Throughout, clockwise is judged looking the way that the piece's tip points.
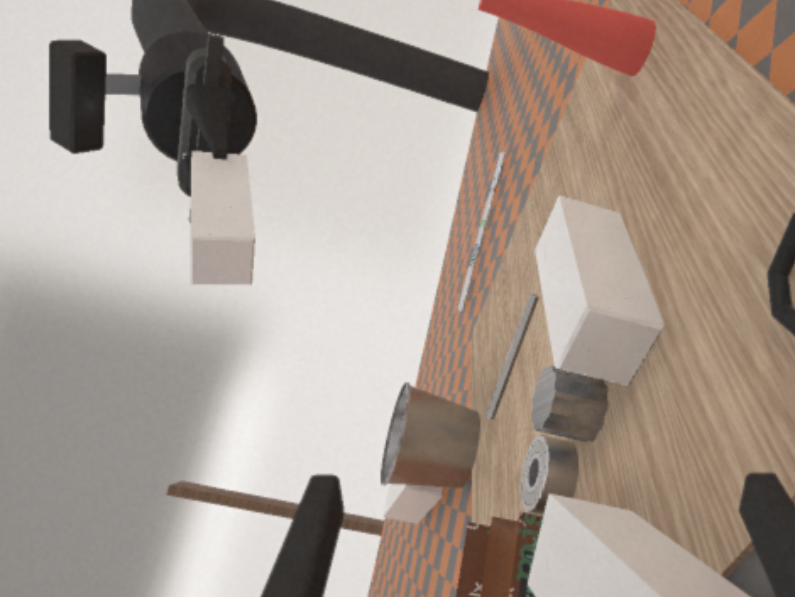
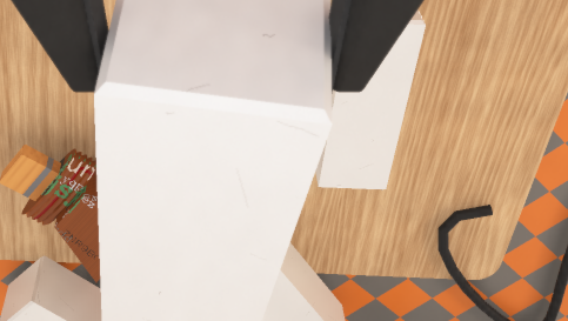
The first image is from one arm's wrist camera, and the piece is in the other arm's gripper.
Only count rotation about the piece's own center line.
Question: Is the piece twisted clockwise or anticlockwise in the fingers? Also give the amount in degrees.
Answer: Clockwise, 4.8°
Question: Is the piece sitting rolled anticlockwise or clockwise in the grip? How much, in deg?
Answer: Clockwise, 4.8°
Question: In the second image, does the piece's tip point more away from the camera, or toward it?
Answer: Away
